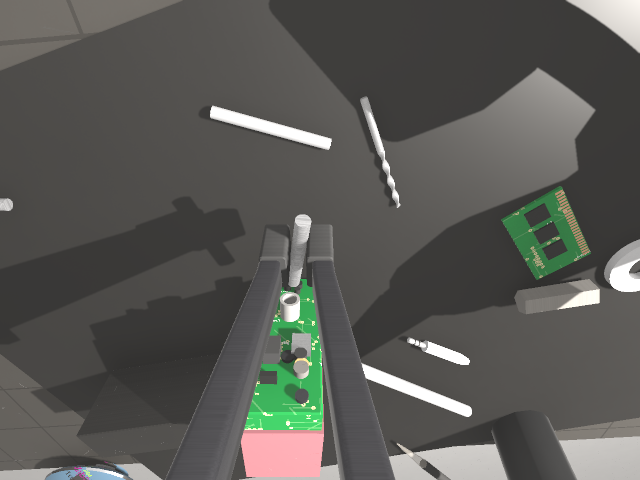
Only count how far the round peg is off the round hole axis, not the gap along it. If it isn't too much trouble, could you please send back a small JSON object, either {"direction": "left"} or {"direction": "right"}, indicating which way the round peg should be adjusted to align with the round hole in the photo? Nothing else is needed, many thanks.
{"direction": "left"}

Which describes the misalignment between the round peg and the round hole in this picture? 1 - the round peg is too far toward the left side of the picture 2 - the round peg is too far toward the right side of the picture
2

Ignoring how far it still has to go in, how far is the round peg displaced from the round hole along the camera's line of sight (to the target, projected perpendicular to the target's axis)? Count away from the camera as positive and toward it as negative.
-1.2 mm

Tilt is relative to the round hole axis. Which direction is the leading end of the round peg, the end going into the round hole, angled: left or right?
left

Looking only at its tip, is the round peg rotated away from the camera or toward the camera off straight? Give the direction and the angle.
Away from the camera, 22°

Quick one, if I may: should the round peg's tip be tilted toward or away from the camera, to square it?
Toward
